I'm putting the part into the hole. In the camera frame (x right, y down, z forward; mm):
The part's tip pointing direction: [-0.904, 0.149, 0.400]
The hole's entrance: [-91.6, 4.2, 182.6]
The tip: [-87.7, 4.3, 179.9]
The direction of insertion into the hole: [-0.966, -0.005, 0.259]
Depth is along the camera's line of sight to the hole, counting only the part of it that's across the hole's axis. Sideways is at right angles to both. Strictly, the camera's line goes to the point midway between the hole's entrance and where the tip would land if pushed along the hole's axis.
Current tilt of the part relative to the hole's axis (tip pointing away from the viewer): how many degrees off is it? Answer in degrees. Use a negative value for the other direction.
9.1
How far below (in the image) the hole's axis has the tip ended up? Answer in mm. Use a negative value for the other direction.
0.1
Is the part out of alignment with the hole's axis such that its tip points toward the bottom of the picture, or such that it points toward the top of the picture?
down
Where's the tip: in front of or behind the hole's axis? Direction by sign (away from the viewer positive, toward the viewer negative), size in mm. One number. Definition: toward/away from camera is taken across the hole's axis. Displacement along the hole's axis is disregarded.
-1.6
